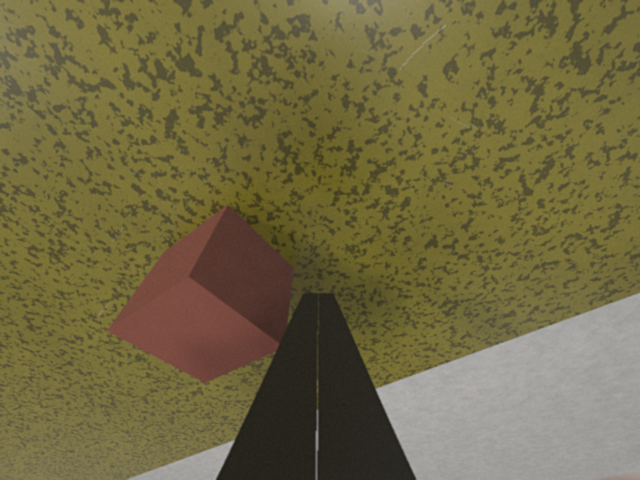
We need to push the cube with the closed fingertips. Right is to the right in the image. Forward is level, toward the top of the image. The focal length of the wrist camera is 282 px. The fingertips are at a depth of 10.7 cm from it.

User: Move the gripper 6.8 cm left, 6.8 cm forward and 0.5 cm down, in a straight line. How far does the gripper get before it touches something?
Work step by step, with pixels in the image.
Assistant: Path of the gripper's tip: [318, 297] to [48, 93]
Height above the table: 4.1 cm to 3.5 cm
Nothing is in the way.
Answer: All the way

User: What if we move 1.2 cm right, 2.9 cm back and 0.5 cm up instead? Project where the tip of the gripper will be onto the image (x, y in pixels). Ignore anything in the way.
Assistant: [347, 352]

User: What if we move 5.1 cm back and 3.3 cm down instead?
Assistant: [319, 315]

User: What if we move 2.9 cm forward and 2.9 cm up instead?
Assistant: [317, 304]

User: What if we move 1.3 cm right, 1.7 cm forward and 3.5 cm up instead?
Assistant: [368, 356]

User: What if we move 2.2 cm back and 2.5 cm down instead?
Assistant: [318, 289]
